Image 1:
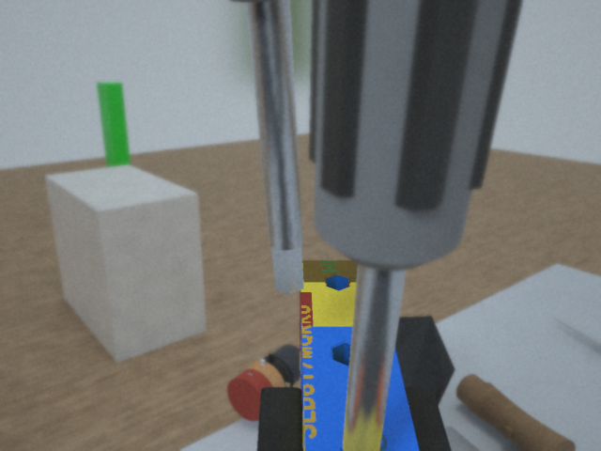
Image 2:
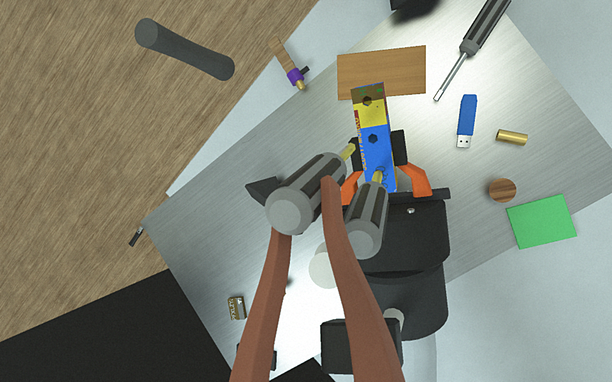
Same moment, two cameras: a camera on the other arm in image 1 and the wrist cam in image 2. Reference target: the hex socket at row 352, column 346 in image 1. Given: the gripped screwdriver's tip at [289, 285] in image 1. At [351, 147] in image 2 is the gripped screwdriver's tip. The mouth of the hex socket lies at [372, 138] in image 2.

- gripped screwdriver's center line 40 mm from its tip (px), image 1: [272, 67]
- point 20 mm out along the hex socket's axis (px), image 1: [352, 274]
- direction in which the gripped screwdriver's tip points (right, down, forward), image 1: [0.06, 0.85, 0.53]
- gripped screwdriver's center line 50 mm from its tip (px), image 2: [330, 168]
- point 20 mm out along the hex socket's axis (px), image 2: [369, 144]
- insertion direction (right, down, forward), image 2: [0.25, -0.31, 0.92]
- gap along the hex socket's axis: 0.0175 m
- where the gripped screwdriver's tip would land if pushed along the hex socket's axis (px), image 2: [355, 141]
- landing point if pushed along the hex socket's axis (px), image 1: [290, 353]
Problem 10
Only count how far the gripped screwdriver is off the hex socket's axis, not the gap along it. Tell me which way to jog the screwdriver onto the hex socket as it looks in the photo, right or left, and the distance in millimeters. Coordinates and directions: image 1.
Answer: Right, 11.5 millimeters
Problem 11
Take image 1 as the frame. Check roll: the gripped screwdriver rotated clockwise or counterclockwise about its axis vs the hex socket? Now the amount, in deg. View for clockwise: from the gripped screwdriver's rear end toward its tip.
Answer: 0°
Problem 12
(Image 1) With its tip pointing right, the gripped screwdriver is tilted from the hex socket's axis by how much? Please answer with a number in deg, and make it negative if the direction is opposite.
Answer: +3
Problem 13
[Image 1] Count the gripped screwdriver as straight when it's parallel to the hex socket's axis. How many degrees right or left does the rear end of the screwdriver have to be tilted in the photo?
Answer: 3° right.
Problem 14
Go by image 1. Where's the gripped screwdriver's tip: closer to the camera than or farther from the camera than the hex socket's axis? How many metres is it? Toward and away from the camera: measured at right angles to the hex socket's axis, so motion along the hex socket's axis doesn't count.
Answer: closer, 0.0012 m
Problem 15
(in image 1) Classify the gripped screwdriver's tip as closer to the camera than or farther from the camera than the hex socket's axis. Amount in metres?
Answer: closer, 0.0012 m
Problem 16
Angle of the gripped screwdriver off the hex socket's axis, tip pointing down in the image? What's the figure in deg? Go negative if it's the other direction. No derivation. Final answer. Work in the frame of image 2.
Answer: -1
